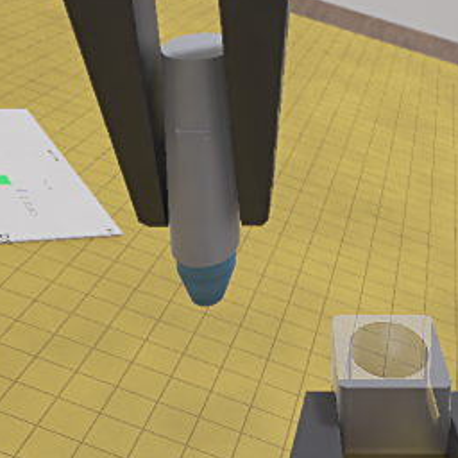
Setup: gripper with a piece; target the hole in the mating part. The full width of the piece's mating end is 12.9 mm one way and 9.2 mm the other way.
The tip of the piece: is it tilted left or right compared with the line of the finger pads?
left

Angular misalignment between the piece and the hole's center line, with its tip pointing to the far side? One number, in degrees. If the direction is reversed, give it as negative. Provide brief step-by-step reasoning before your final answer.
If it were straight, the piece would be seen about 62° from end-on
It's seen about 61° from end-on
Its rear end leans 62 - 61 = 1° to the near side, so its tip points to the far side
=> 1

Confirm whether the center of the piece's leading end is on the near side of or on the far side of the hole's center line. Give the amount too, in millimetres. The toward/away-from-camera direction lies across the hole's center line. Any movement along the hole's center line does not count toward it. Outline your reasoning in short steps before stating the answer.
Tip at [207, 294], hole at [388, 348]
Gap along the axis ≈ 0.2 mm
Pushed straight in, it lands at [207, 296]
Its miss has a component of 52.6 px to the far side
Scale that way ≈ 3.44 px/mm
Offset = 52.6 / 3.44 = 15.3 mm
=> far side, 15.3 mm

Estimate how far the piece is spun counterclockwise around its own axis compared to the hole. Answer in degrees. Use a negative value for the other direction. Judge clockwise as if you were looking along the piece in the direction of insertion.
-4

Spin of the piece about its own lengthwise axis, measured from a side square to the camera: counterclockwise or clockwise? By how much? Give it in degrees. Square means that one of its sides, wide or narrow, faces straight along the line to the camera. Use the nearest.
clockwise, 10 deg

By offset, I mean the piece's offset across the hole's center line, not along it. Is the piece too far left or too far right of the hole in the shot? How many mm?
Left, 26.7 mm

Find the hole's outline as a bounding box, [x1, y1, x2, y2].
[348, 321, 428, 378]

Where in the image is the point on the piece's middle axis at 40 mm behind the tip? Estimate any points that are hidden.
[199, 47]

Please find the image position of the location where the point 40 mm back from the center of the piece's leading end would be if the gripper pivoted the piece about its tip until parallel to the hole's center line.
[198, 46]

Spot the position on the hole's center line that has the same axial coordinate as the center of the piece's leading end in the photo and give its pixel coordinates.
[388, 347]
